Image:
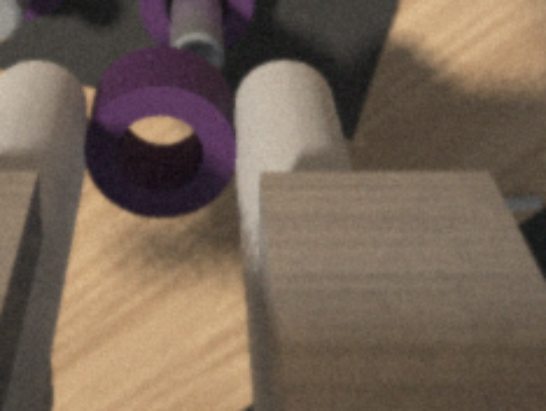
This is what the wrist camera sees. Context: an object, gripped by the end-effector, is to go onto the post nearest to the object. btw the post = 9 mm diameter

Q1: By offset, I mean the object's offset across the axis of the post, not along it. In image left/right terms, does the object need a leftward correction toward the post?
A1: No
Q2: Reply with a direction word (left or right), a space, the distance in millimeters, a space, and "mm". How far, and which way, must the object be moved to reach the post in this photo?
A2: right 5.1 mm
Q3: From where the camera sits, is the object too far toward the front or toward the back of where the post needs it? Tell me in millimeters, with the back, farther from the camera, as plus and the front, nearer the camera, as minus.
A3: +0.7 mm
